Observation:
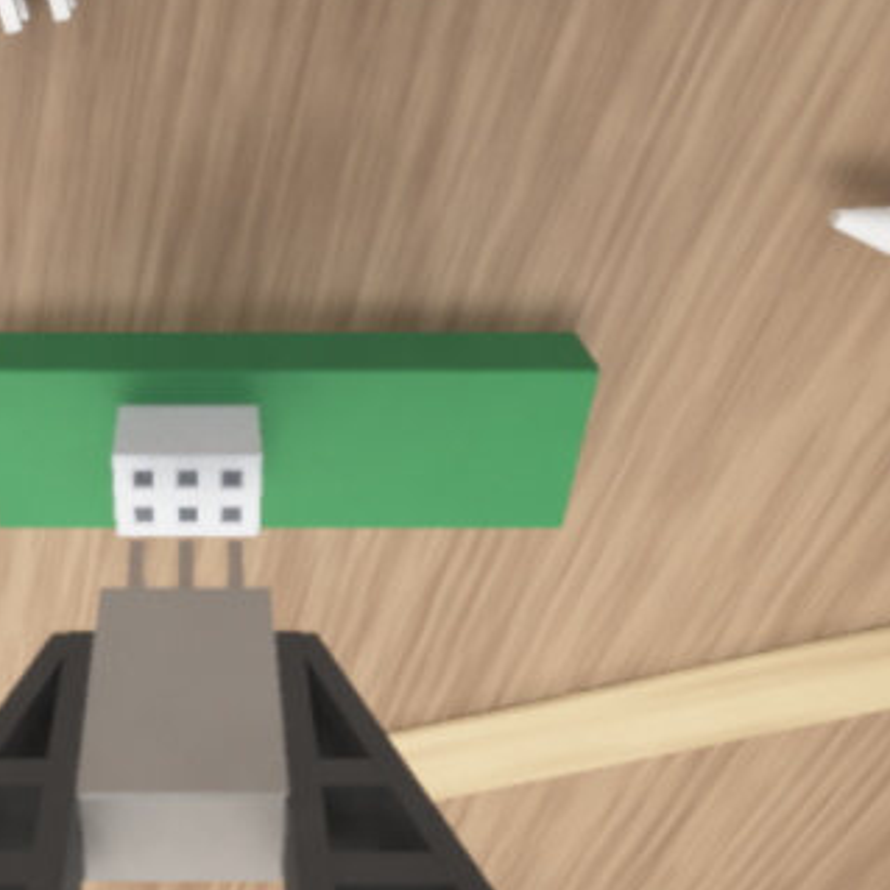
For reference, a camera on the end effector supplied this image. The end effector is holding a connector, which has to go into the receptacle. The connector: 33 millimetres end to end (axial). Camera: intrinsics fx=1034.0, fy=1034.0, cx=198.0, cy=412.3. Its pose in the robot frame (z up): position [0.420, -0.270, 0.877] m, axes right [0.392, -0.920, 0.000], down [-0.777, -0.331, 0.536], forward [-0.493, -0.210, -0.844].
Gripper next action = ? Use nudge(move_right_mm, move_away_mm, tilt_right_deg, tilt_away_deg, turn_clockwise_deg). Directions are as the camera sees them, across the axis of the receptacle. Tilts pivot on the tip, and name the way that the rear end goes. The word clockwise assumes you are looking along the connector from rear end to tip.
nudge(0.0, 0.0, 0, 0, 0)

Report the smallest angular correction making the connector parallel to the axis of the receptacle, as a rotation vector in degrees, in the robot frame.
[0, 0, 0]

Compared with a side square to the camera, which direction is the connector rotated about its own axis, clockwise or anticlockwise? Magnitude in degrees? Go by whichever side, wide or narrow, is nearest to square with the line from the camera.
anticlockwise, 0.9°

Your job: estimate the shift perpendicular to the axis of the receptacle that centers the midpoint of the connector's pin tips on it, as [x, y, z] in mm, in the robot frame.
[0.0, 0.0, 0.0]
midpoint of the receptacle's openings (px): [187, 498]
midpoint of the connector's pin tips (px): [186, 563]
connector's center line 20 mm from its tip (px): [184, 710]
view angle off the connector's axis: 40.7°
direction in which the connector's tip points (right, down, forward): [0.00, -0.54, 0.84]
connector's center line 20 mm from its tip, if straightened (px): [184, 709]
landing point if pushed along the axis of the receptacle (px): [187, 498]
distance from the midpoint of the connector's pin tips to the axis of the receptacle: 0.0 mm
